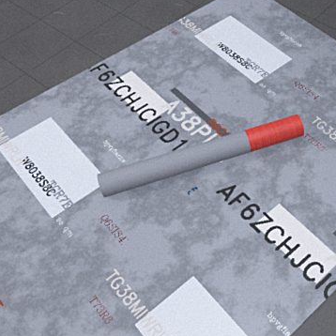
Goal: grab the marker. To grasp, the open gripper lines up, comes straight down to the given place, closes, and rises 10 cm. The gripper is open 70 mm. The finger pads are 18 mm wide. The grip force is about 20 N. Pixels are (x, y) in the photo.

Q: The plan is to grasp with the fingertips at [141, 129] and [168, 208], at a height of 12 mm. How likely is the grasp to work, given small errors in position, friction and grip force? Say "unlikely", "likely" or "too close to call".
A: too close to call
